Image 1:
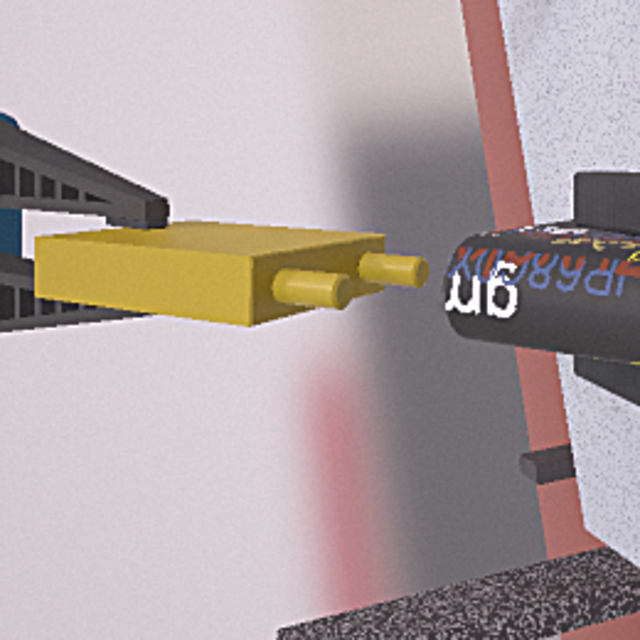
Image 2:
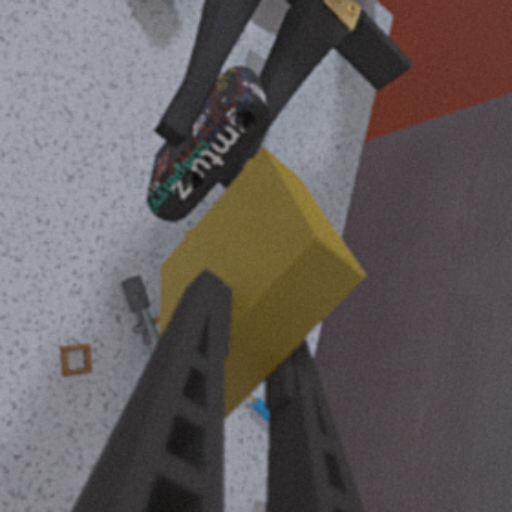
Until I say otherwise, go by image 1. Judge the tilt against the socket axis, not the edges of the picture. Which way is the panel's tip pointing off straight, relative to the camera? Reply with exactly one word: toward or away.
away

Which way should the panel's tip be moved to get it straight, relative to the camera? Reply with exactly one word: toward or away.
toward

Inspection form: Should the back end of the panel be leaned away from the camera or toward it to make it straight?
The back end should be leaned 7° away from the camera.

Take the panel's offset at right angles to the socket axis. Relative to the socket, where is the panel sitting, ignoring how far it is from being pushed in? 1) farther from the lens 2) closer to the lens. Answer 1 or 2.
1

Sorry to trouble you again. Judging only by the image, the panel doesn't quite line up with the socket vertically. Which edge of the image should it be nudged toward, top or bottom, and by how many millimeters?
Top, 3.3 mm

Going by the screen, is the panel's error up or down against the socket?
The error is down on the screen.
